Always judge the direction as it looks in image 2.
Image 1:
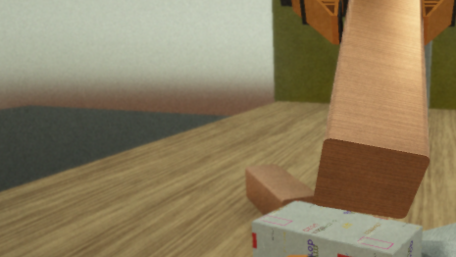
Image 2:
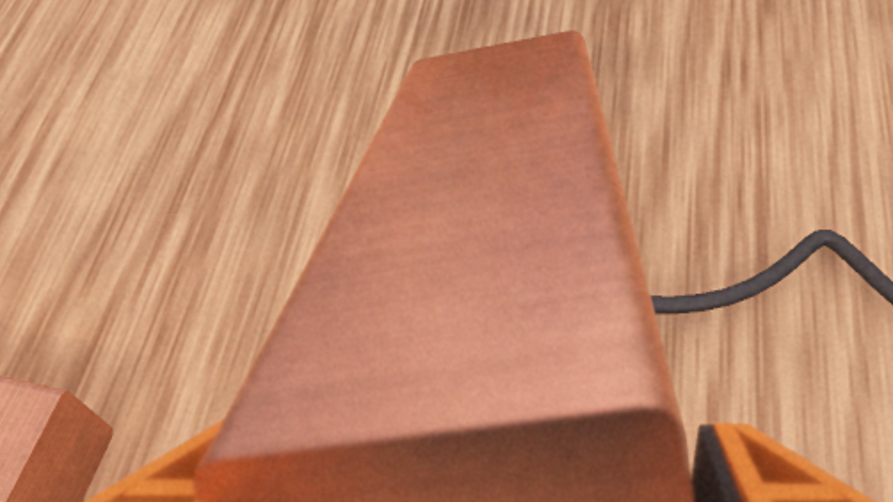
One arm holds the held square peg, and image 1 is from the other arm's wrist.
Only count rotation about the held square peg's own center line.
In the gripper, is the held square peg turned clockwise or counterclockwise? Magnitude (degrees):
Counterclockwise, 12°
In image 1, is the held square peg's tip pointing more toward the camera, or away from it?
Toward
